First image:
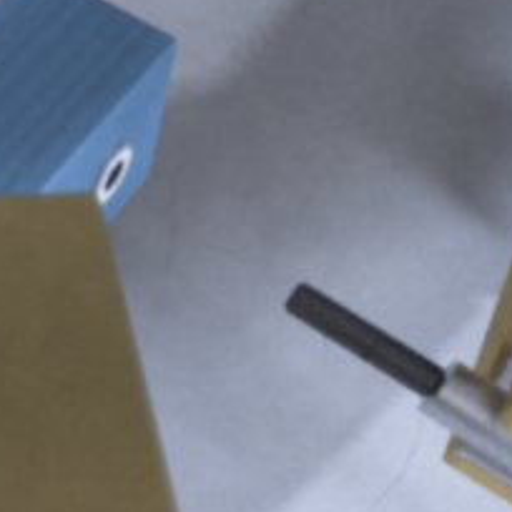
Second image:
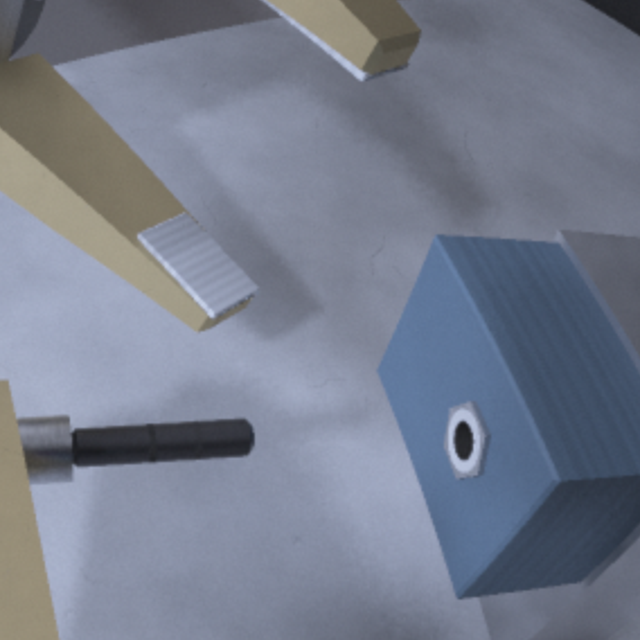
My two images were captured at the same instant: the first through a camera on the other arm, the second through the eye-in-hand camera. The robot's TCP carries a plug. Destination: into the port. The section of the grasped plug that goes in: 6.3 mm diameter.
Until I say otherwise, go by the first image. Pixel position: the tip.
(290, 294)

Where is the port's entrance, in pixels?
(113, 176)

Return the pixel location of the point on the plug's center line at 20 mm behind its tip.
(387, 354)

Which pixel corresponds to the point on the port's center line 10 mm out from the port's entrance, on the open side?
(157, 201)

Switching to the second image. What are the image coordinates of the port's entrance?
(463, 440)

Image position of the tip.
(250, 436)

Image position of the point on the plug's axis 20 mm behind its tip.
(132, 444)

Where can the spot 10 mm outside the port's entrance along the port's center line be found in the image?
(416, 443)

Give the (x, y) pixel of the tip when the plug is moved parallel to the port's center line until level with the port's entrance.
(458, 428)

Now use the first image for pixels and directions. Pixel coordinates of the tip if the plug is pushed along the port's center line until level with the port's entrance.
(106, 184)

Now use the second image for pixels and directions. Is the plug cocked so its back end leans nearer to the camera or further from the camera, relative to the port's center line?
further

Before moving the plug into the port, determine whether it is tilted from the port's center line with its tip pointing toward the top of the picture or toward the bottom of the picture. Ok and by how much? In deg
up, 1.4°

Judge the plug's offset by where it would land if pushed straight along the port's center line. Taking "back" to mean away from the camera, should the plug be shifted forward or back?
forward

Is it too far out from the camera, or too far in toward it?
Too far out from the camera, 1.5 mm.

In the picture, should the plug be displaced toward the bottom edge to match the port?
Yes

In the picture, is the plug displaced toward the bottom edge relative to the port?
No

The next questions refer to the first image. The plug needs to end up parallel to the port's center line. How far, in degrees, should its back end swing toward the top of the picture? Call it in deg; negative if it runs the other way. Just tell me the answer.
1.4

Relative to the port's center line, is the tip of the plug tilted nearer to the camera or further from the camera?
nearer

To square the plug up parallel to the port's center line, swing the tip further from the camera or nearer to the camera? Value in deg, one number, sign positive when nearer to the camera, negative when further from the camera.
-2.0
